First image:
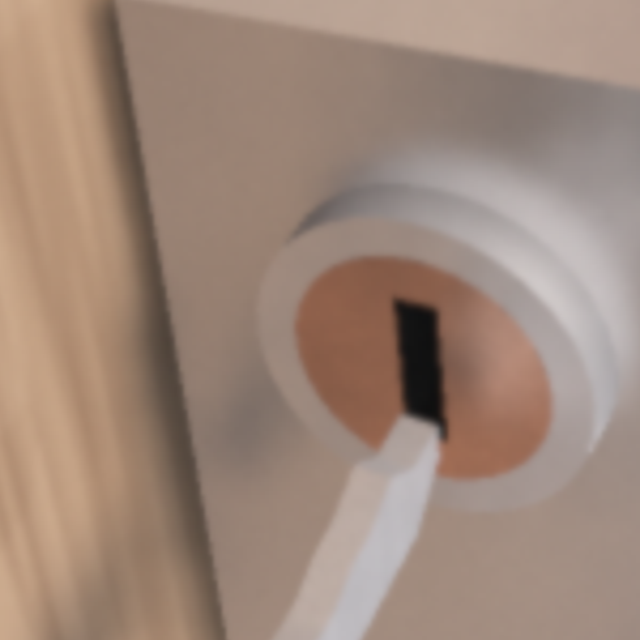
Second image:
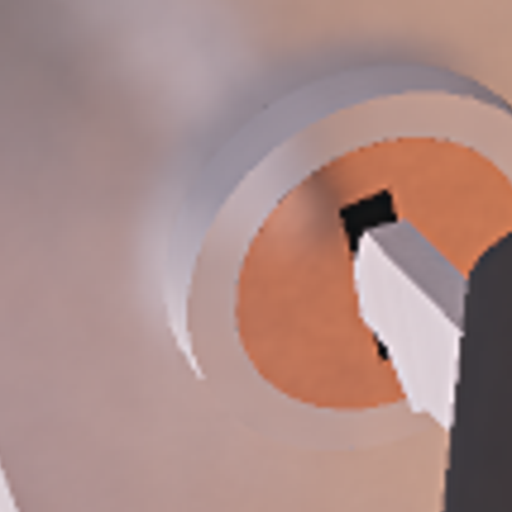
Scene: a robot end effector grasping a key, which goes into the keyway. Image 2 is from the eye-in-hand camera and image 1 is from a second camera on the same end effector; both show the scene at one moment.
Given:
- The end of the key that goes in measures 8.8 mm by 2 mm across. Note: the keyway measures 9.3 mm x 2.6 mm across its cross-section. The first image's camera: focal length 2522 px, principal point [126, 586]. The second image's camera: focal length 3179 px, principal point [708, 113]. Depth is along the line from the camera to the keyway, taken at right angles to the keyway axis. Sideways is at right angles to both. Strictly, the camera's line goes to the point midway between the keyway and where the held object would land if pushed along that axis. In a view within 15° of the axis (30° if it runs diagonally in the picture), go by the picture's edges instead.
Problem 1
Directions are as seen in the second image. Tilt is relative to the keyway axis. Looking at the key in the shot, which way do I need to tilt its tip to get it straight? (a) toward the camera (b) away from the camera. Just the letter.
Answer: a
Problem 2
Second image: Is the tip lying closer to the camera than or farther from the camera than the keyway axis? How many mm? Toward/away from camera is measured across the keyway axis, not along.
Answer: 2.0 mm closer
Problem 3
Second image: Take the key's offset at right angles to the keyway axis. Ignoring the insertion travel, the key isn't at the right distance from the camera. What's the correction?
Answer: Move it farther from the camera.
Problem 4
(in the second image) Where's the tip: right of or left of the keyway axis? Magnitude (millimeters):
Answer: 0.5 mm left
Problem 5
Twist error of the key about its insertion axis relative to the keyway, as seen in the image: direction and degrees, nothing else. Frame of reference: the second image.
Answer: clockwise 6°
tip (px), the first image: [419, 436]
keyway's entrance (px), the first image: [421, 370]
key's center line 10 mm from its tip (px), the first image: [338, 583]
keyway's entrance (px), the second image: [384, 275]
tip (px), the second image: [378, 287]
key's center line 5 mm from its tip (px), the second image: [417, 328]
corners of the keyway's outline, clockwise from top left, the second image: [337, 208], [389, 186], [429, 340], [380, 361]
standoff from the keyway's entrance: 2.9 mm
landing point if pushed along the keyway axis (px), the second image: [354, 255]
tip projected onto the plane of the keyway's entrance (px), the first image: [443, 401]
